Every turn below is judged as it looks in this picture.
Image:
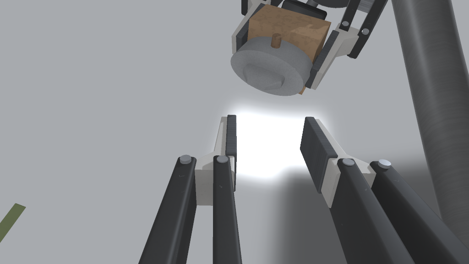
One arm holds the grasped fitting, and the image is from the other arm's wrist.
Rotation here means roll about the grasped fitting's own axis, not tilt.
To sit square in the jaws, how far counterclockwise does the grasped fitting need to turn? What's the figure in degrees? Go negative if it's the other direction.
-4
